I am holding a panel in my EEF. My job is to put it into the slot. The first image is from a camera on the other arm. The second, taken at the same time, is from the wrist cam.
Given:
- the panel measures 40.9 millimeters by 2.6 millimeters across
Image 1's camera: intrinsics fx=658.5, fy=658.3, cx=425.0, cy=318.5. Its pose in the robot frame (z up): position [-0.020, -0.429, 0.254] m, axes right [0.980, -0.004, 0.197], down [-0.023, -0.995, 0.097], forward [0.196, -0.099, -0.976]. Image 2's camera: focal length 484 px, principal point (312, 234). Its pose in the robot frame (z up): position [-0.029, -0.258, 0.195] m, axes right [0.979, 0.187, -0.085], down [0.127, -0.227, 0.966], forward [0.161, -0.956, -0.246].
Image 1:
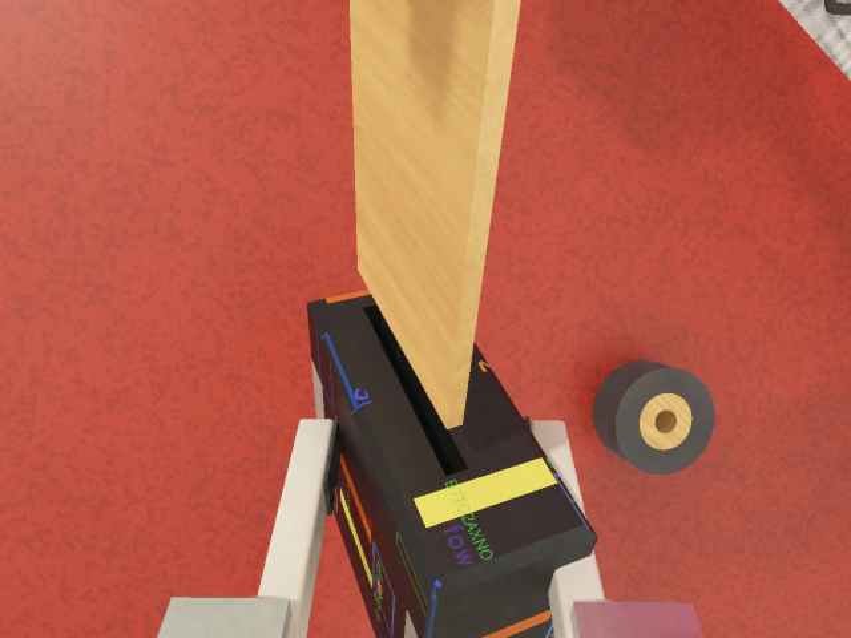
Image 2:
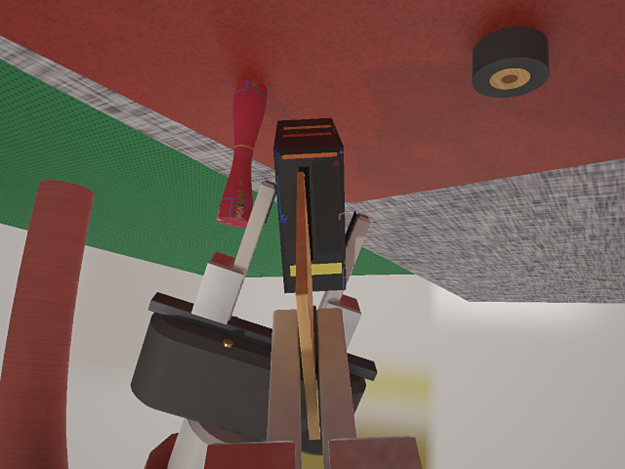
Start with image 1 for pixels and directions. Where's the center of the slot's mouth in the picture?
(410, 379)

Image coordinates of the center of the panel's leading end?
(404, 339)

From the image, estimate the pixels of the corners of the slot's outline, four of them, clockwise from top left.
(363, 307), (382, 303), (468, 468), (445, 476)

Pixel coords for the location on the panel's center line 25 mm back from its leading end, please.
(408, 219)

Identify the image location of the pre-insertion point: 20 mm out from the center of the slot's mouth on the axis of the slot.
(415, 296)

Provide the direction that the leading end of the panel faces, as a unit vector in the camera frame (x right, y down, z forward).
[-0.05, 0.73, 0.68]

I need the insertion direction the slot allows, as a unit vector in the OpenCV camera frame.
[-0.06, 0.73, 0.68]

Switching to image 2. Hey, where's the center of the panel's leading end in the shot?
(304, 221)

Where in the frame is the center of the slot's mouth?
(306, 215)

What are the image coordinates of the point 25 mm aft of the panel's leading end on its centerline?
(305, 247)

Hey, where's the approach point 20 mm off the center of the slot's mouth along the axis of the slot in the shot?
(307, 234)

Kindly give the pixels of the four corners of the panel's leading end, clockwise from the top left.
(296, 172), (303, 171), (311, 266), (304, 266)

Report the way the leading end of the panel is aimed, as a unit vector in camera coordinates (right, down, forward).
[-0.03, -0.40, 0.92]

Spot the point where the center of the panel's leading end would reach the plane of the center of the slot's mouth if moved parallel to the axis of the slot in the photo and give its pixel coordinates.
(303, 212)

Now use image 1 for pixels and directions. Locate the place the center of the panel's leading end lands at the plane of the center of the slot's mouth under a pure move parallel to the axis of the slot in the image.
(402, 375)

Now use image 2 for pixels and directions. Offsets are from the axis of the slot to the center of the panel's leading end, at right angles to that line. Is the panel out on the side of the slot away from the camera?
No

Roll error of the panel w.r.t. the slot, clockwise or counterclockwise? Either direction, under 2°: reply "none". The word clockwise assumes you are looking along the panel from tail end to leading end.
none

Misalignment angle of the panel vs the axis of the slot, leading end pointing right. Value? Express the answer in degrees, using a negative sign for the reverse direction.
1

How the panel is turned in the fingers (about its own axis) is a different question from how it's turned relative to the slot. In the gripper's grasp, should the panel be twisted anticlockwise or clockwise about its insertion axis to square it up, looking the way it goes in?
Clockwise

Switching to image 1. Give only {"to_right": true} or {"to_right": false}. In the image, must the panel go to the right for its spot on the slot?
{"to_right": true}
